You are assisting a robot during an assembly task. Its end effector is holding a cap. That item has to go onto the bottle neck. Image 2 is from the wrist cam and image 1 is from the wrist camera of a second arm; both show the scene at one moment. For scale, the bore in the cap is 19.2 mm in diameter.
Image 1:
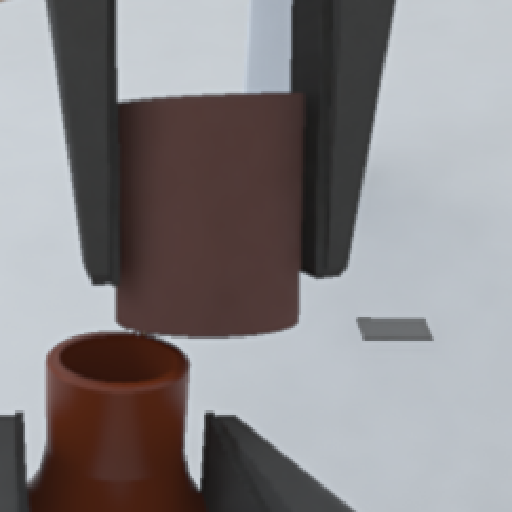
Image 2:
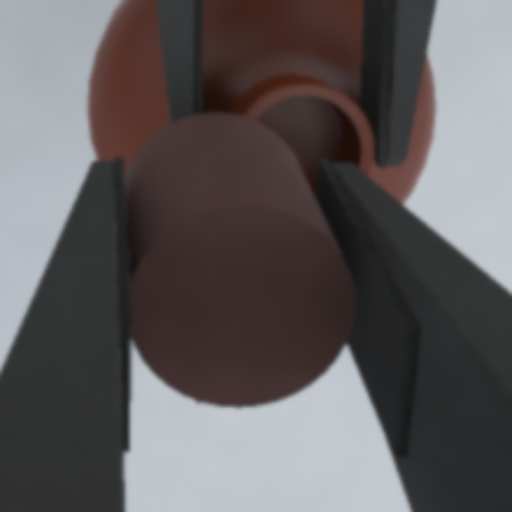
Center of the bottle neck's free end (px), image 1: (117, 357)
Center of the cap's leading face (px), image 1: (205, 320)
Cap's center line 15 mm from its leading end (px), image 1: (205, 207)
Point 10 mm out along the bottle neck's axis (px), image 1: (119, 284)
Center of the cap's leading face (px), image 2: (213, 197)
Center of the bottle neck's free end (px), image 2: (304, 151)
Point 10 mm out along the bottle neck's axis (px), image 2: (317, 165)
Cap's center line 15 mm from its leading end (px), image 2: (225, 250)
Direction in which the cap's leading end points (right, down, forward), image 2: [0.03, -0.29, 0.96]
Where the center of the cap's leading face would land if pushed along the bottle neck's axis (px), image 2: (211, 193)
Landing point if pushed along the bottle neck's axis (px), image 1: (204, 338)
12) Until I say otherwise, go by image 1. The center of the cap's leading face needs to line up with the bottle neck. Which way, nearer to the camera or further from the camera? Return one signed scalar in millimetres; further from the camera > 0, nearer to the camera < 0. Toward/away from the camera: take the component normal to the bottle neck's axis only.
-7.7
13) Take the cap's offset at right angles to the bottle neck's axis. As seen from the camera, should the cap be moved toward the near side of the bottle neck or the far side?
near
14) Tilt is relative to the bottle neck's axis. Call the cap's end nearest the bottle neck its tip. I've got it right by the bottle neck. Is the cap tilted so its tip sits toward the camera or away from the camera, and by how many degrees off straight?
Tip toward the camera, 11.5°
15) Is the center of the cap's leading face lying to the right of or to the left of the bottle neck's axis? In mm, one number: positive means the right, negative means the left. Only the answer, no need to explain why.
11.2
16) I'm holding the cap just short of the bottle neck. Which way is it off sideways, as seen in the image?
Right.
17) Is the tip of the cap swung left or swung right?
It's swung right.
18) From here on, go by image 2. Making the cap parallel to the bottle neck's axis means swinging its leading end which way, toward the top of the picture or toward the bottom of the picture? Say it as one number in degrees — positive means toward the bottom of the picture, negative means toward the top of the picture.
11.9
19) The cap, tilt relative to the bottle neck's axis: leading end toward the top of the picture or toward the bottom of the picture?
Up
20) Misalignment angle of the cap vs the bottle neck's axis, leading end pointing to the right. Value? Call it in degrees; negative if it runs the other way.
-1.3
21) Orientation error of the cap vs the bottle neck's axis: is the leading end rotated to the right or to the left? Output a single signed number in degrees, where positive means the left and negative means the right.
1.3
